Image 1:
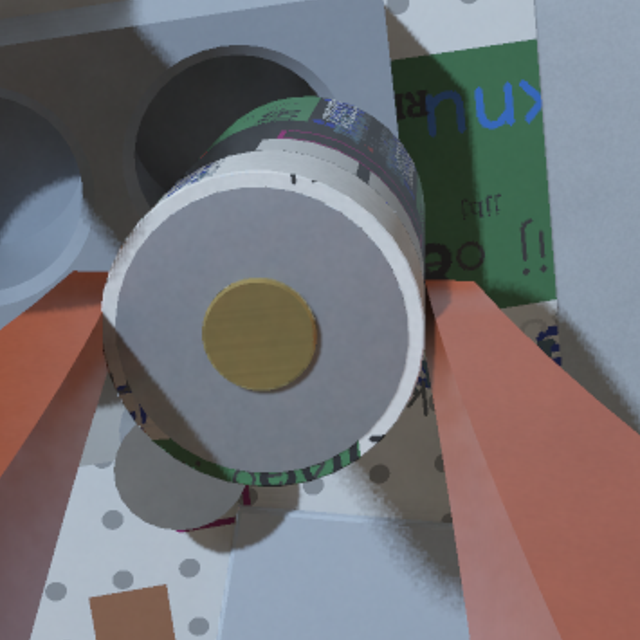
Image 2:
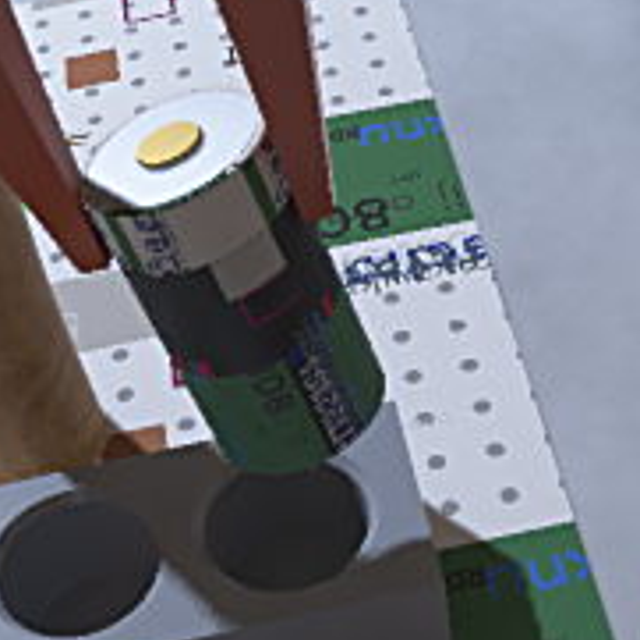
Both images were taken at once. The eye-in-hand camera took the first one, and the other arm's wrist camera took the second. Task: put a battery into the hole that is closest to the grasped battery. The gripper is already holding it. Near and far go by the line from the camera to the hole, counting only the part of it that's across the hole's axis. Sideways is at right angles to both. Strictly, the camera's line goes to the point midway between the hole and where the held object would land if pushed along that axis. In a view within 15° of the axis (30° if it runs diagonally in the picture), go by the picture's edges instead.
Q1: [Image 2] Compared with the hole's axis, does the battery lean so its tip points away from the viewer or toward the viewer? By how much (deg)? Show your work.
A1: If it were straight, the battery would be seen about 43° from end-on
It's seen about 51° from end-on
Its tail end leans 51 - 43 = 8° away from the viewer, so its tip points toward the viewer
Final answer: toward, 8 degrees

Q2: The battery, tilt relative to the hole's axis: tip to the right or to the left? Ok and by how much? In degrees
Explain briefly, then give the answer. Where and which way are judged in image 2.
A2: Tip at (301, 408)
50 mm back along its center line: (196, 199)
If it were straight, that would be at (263, 202)
The difference has a component of 65.6 px to the left
At about 6.1 px/mm, that's 65.6 / 6.1 = 10.8 mm
Its tail end leans asin(10.8 / 50) = 12° that way, so its tip points to the right
Final answer: right, 12 degrees

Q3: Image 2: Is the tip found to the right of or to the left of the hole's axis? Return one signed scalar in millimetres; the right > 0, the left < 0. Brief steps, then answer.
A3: Tip at (301, 408), hole at (284, 516)
Gap along the axis ≈ 30.4 mm
Pushed straight in, it lands at (321, 512)
Its miss has a component of 36.5 px to the right
Scale that way ≈ 5.09 px/mm
Offset = 36.5 / 5.09 = 7.2 mm
Final answer: 7.2

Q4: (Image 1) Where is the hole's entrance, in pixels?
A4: (237, 157)

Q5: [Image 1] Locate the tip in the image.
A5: (308, 210)

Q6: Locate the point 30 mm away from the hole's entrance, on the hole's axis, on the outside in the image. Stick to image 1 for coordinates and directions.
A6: (258, 210)

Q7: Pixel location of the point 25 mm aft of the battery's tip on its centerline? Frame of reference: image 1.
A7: (292, 250)

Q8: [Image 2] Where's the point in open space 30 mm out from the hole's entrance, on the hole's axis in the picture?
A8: (262, 413)

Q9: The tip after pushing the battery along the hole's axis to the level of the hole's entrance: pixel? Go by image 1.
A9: (281, 156)

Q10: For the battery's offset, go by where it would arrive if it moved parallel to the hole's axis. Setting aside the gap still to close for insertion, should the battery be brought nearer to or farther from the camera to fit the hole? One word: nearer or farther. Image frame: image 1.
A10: nearer
